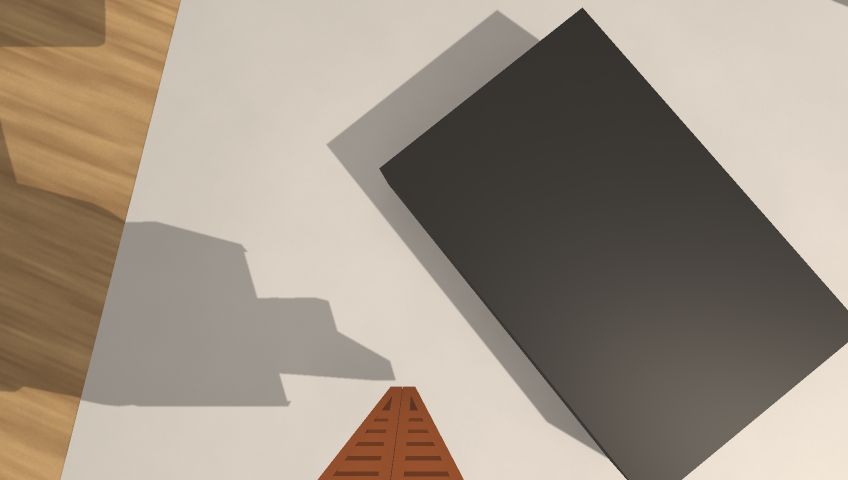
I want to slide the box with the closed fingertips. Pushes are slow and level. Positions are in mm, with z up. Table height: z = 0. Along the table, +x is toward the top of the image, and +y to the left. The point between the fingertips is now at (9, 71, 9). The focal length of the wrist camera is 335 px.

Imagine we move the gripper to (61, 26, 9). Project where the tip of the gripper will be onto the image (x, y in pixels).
(520, 256)

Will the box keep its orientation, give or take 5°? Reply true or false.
false

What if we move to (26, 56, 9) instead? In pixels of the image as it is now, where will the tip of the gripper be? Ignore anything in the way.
(441, 347)

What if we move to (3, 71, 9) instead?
(403, 409)

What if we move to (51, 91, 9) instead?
(351, 281)
